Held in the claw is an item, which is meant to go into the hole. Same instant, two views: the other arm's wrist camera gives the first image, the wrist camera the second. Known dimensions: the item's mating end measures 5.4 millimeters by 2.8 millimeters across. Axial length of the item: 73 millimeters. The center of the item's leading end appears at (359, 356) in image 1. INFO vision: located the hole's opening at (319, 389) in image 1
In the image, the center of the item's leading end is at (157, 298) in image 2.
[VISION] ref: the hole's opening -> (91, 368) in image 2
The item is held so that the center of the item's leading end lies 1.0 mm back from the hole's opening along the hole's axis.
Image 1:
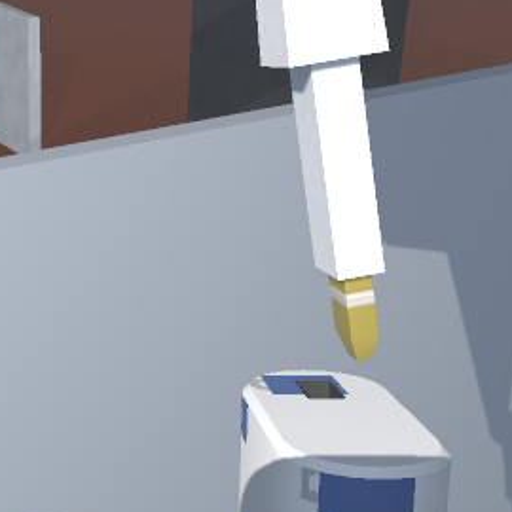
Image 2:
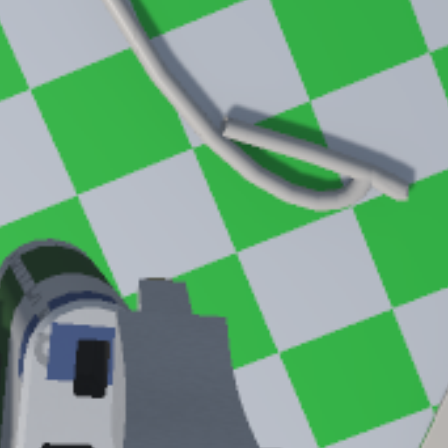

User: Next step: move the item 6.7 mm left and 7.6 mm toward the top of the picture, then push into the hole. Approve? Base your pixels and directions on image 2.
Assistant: Not yet. That move goes the wrong way. Tilt the item's rear end 9.9° right, pivoting on its tip. Roll it 3.0° clockwise, as seen from its rear end. Move the item 6.7 mm left and 7.6 mm toward the bottom of the picture. Then push it straight in.
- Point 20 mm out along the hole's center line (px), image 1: (329, 174)
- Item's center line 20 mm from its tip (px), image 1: (334, 158)
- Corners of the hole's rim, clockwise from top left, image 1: (293, 380), (329, 379), (346, 399), (308, 399)
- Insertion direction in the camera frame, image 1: [-0.01, 0.98, 0.17]
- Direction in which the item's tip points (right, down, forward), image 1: [0.16, 0.97, 0.18]
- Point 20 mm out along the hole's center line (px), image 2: (127, 428)
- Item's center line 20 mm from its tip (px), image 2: (164, 346)
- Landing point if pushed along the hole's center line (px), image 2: (155, 296)
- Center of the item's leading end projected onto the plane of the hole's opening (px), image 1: (359, 365)
